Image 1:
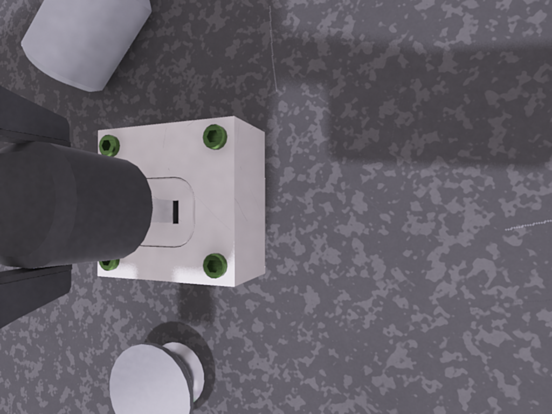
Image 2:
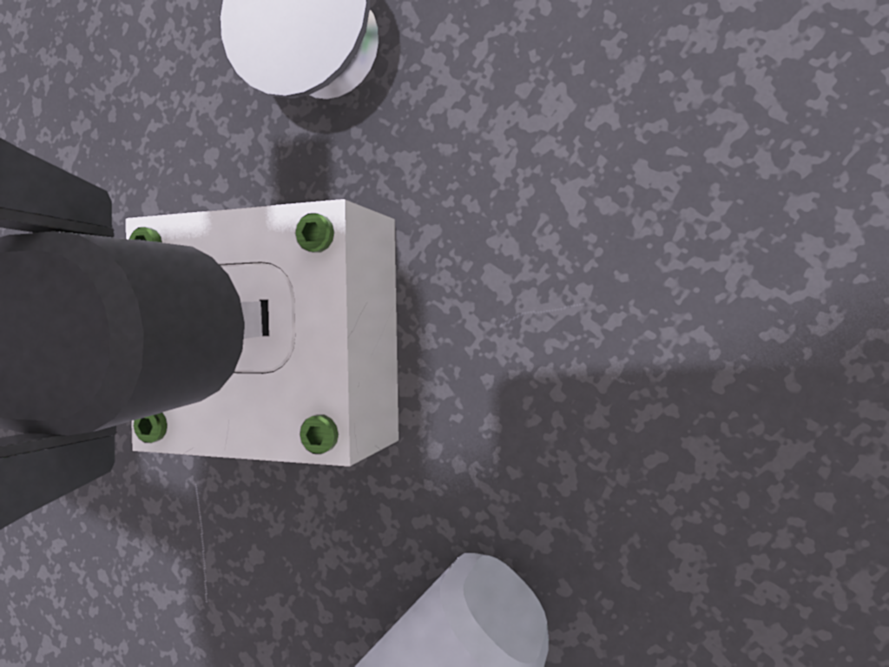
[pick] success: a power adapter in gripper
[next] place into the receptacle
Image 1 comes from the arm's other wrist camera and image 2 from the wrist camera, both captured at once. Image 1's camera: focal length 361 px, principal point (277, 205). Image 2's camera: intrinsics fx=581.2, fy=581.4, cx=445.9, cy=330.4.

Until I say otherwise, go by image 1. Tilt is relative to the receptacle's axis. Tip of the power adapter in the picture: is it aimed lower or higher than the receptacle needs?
lower
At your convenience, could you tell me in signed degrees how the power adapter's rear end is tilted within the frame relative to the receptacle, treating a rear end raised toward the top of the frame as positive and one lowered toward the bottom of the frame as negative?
+3°
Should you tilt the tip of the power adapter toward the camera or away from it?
away
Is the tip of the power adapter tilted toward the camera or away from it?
toward
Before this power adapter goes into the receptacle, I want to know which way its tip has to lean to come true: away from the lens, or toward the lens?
Away from the lens
